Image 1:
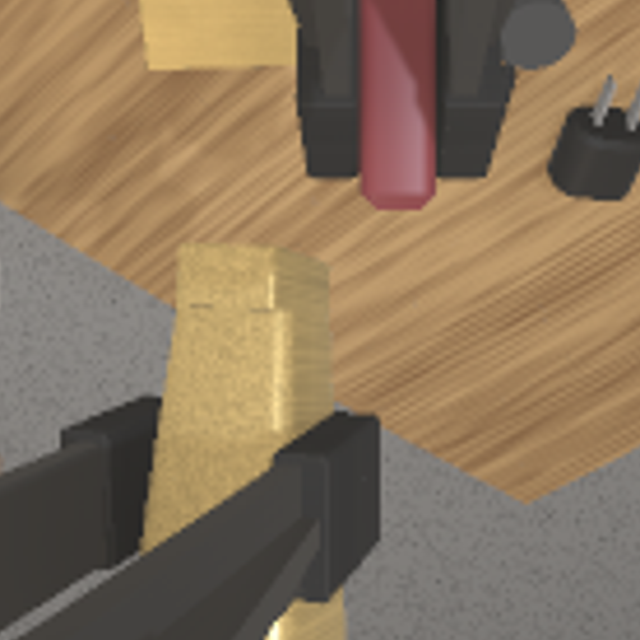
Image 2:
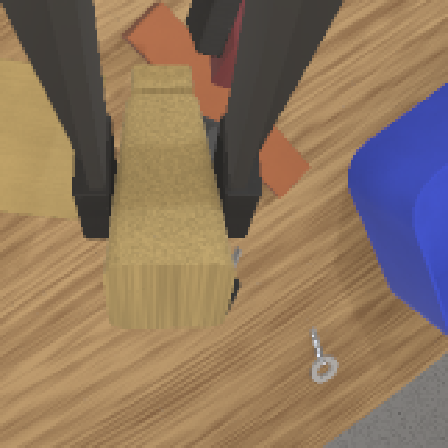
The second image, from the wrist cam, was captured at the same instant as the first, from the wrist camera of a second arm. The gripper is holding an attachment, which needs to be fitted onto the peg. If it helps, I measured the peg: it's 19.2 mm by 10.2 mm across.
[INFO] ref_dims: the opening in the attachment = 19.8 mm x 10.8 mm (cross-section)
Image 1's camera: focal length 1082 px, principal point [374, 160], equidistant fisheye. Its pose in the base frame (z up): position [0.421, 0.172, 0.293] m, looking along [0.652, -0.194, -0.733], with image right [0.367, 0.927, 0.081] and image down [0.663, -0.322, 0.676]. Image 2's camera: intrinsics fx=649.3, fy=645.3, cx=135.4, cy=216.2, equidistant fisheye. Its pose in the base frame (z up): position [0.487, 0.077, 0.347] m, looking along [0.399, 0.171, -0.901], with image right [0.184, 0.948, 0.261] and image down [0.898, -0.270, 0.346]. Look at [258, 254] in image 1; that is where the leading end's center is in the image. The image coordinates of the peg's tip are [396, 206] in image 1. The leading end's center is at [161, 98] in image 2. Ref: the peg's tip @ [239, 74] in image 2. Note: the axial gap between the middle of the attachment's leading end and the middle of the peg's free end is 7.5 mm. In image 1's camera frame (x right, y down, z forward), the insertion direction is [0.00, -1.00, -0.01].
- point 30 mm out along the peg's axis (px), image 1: [396, 415]
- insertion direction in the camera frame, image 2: [0.01, -0.92, 0.39]
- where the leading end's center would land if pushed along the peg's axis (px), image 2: [160, 75]
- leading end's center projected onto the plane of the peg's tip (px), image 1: [258, 203]
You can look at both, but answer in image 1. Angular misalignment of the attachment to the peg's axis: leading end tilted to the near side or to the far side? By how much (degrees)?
far side, 12°
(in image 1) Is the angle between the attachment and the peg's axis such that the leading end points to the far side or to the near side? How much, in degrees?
far side, 12°
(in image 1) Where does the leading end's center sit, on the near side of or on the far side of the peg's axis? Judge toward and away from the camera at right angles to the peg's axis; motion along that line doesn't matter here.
far side
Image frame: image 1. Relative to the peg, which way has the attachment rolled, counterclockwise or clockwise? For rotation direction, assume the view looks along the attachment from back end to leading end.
counterclockwise
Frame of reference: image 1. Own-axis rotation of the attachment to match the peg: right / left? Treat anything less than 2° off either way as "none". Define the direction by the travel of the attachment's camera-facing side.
right
